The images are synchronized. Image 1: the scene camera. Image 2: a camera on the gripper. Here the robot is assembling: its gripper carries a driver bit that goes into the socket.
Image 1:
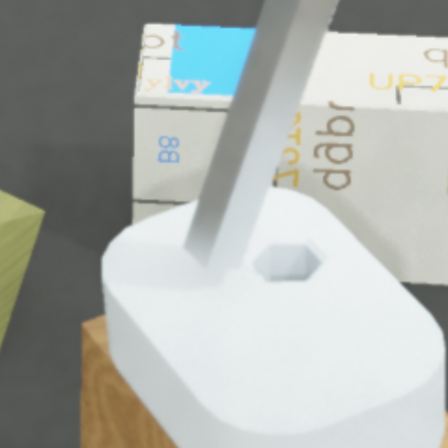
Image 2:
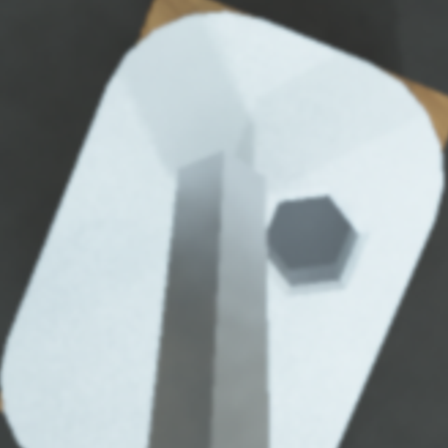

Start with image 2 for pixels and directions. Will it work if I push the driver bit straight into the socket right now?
Not yet. Swing the driver bit's rear end 20° up in the image, pivoting on its leading end. Roll it 16° clockwise, as seen from its rear end. Move the driver bit 8.8 mm right and 5.4 mm down in the image. Then guide it straight in.
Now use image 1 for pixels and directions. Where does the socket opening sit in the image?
(286, 258)
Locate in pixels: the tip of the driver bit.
(214, 248)
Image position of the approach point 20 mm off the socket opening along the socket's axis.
(280, 143)
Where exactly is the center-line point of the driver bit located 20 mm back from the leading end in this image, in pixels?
(247, 154)
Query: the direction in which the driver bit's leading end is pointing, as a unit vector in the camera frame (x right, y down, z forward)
[-0.18, 0.68, 0.71]
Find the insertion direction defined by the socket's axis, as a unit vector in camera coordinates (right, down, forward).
[0.08, 0.83, 0.56]
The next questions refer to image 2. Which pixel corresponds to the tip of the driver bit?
(219, 192)
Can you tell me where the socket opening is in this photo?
(309, 242)
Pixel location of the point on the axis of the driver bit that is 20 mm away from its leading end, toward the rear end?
(214, 297)
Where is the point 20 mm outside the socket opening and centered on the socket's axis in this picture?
(314, 275)
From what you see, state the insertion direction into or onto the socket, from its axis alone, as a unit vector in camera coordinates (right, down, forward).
[0.05, -0.11, 0.99]
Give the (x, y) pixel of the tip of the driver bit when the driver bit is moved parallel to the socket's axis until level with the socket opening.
(221, 187)
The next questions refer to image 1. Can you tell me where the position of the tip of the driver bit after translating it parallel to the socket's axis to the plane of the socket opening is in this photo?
(216, 275)
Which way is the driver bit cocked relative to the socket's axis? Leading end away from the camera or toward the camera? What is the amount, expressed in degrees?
12° away
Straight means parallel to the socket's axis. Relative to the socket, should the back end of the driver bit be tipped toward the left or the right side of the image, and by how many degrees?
Toward the left side, 15 degrees
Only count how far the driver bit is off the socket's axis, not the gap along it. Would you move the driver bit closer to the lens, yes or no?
No
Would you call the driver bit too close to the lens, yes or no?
Yes
